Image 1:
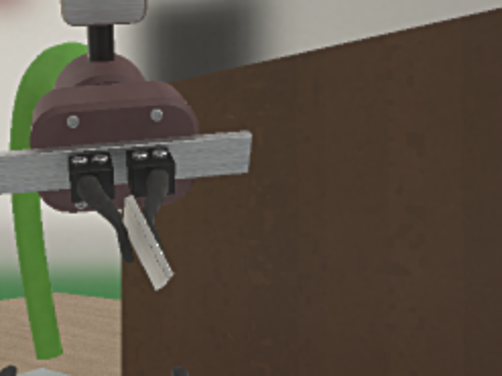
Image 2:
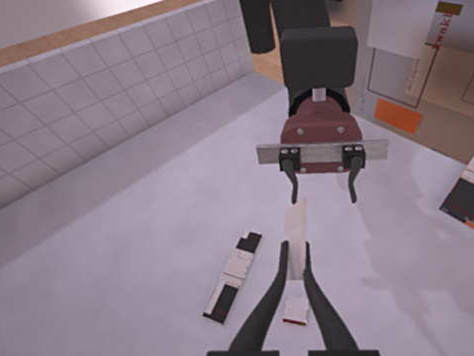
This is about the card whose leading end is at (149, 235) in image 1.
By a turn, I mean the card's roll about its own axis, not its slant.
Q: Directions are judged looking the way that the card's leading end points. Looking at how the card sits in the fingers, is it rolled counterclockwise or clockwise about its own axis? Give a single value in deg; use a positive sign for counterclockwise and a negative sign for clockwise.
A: -20
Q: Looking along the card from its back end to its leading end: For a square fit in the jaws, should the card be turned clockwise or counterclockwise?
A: Counterclockwise
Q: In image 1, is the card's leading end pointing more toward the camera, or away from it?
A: Toward
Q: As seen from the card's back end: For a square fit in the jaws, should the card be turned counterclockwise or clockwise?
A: Counterclockwise
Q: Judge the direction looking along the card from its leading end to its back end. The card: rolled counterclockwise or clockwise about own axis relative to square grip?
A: Counterclockwise
